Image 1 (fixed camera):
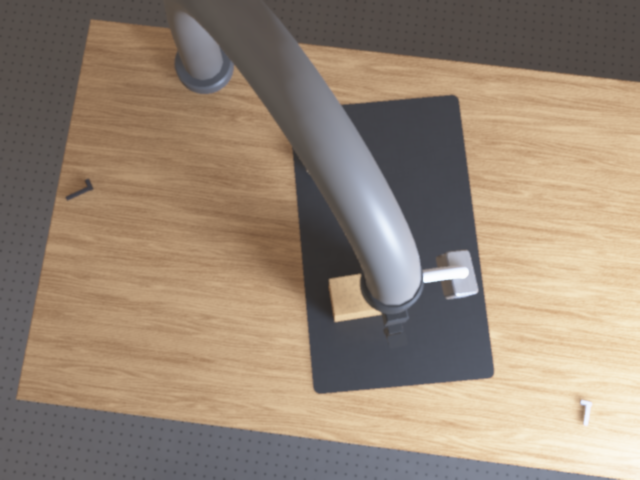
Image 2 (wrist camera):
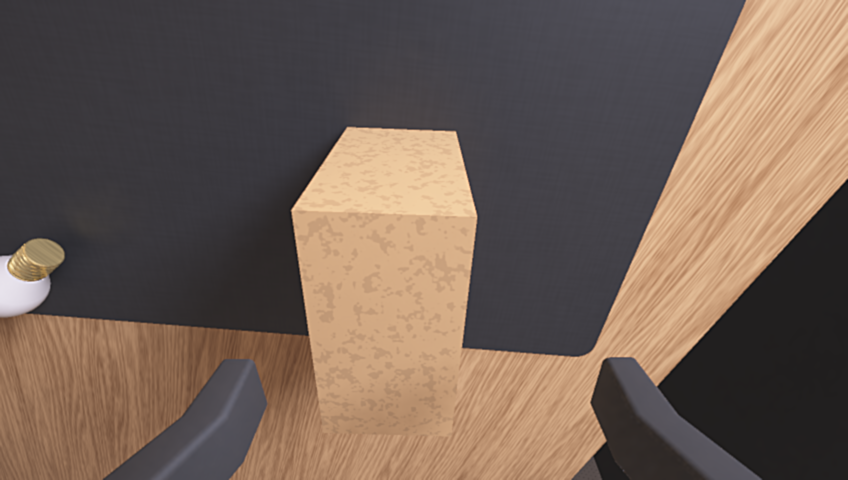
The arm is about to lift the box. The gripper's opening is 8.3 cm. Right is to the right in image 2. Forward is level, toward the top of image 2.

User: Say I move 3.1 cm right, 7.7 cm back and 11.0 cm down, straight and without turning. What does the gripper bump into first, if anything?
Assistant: The box

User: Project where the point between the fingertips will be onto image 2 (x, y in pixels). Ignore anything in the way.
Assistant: (479, 319)

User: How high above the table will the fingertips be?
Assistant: 0.8 cm

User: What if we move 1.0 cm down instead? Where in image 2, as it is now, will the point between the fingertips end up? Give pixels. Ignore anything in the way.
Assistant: (427, 353)
